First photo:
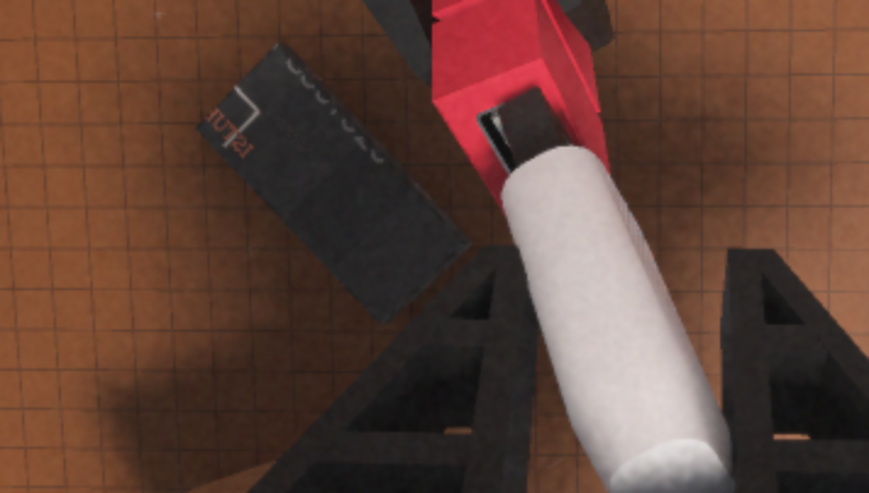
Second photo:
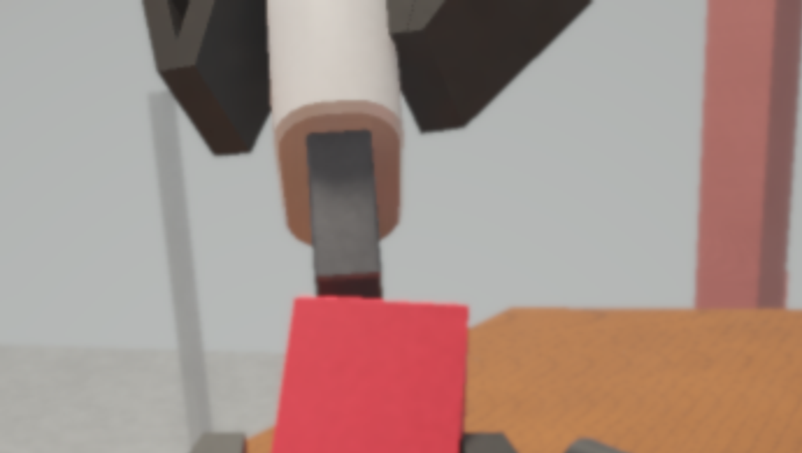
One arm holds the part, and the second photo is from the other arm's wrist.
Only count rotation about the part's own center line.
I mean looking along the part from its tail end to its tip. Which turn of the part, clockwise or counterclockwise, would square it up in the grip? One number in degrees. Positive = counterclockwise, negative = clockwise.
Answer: -24

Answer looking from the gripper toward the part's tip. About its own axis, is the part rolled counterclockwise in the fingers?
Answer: yes

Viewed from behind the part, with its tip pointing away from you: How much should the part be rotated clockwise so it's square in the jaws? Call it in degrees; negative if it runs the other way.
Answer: 24

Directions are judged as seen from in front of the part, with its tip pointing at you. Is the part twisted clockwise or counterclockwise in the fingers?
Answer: clockwise
